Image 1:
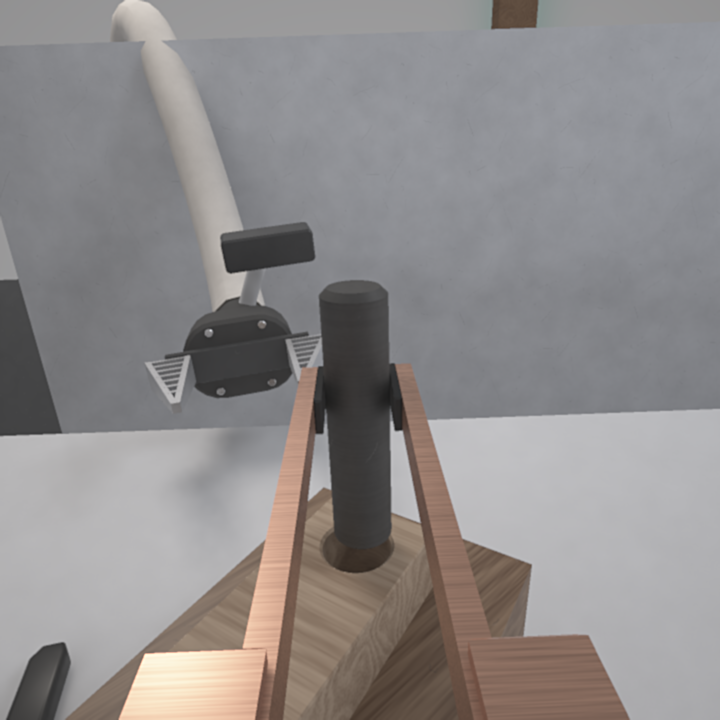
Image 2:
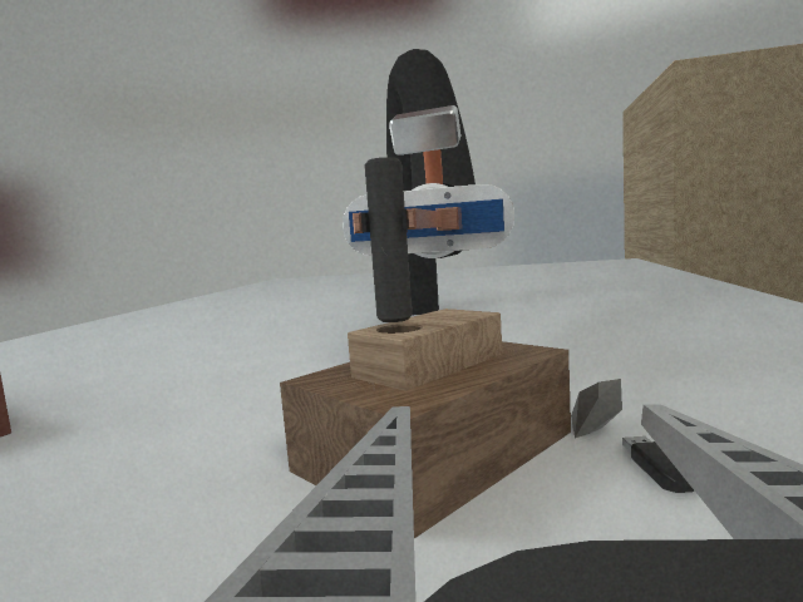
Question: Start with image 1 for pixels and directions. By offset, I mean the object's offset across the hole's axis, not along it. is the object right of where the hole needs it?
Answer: yes
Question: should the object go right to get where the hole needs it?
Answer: no
